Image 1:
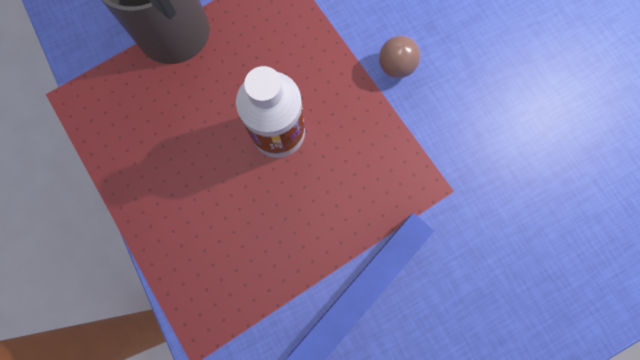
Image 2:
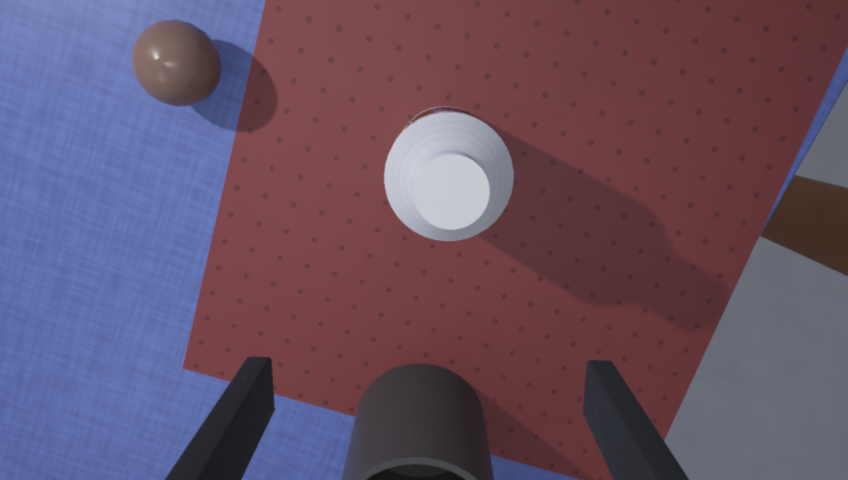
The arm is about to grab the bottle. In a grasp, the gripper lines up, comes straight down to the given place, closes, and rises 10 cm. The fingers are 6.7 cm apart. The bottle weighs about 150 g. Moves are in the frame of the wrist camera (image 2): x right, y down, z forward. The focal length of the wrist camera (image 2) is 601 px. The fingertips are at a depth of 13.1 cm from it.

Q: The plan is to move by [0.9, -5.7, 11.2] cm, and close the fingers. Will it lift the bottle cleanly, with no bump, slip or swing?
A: Yes

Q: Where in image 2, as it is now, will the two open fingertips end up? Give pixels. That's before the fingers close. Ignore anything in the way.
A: [365, 176] and [531, 177]

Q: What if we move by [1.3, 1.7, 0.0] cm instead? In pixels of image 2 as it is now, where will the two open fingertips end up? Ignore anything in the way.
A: [332, 461] and [641, 464]

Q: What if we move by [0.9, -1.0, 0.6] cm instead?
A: [320, 332] and [614, 335]

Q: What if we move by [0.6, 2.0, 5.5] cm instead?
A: [337, 404] and [554, 407]

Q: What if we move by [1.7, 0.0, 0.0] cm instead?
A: [353, 382] and [662, 385]

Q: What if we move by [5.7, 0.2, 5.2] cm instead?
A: [505, 347] and [726, 349]

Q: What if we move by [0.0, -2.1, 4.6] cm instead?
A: [313, 274] and [541, 276]

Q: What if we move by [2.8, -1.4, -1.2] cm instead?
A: [402, 326] and [741, 330]
